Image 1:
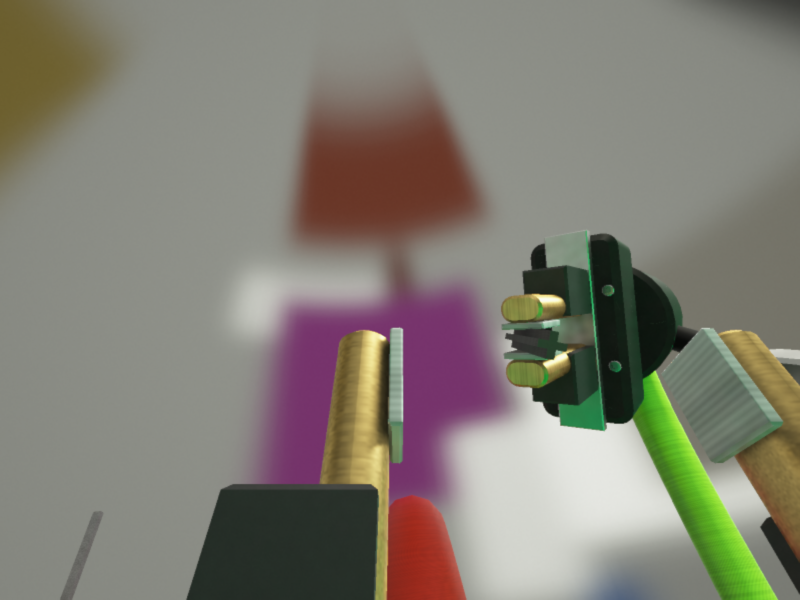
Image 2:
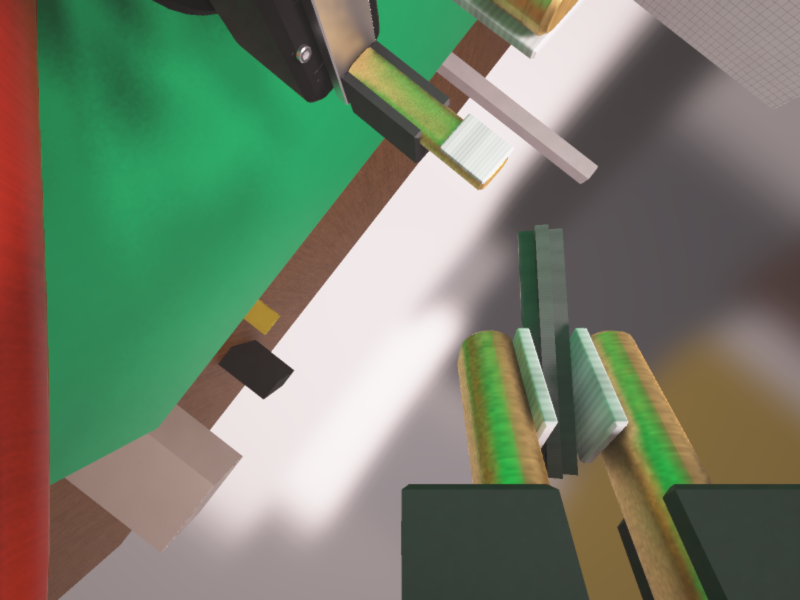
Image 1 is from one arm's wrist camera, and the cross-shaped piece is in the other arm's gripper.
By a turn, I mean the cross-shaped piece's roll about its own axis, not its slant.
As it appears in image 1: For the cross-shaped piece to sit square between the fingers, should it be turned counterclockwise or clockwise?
counterclockwise
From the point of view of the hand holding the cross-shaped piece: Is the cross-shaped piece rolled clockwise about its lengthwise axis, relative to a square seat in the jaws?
no
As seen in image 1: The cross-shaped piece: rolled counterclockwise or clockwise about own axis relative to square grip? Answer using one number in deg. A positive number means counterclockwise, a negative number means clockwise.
-14
